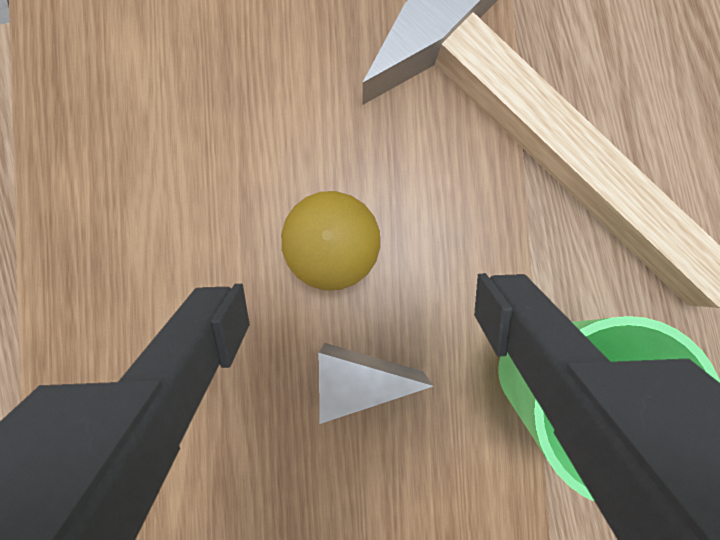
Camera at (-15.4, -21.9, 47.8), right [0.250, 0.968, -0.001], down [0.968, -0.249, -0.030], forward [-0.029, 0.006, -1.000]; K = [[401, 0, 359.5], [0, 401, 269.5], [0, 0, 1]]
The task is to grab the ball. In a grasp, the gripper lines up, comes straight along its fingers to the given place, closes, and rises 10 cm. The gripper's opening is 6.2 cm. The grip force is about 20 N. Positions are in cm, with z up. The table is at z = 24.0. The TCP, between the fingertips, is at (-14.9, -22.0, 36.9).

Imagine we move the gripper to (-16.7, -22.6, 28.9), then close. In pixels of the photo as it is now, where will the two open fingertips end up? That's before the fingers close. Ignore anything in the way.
(274, 261) and (405, 255)

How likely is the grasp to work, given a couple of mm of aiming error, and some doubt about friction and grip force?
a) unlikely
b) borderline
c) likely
a

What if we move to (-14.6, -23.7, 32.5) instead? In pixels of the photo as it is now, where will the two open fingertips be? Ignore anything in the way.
(239, 316) and (401, 310)

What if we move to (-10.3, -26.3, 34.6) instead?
(170, 471) and (362, 463)

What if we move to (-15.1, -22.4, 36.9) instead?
(230, 301) and (458, 292)
